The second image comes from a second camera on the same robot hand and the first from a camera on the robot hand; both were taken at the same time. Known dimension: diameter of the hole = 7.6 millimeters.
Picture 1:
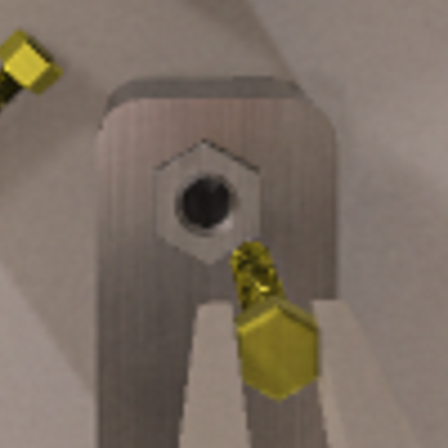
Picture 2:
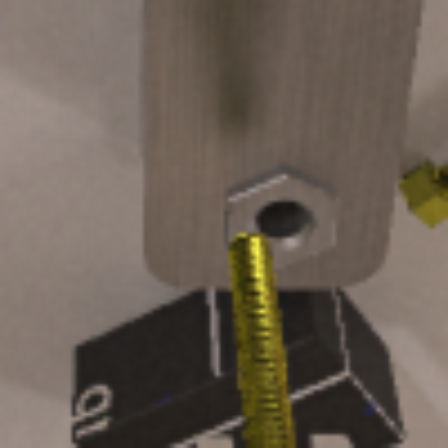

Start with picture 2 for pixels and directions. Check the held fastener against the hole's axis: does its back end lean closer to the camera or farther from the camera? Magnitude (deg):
0°
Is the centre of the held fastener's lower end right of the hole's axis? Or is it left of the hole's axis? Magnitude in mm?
4.9 mm left
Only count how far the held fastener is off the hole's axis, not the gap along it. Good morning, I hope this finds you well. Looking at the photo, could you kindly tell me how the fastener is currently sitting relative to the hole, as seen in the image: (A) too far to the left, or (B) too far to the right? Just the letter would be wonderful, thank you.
A
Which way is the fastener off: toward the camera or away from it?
Toward the camera, 6.7 mm.
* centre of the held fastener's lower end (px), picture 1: (250, 261)
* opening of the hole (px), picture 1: (206, 204)
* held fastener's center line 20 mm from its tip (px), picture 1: (261, 297)
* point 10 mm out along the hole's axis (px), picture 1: (209, 218)
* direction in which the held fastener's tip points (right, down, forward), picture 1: [-0.03, -0.02, 1.00]
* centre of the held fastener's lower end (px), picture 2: (249, 246)
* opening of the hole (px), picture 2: (281, 225)
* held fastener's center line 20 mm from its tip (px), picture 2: (261, 356)
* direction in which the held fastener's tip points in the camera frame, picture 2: [-0.04, -0.60, 0.80]
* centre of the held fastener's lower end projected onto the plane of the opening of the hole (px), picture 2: (243, 194)
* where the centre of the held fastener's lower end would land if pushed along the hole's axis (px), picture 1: (245, 244)
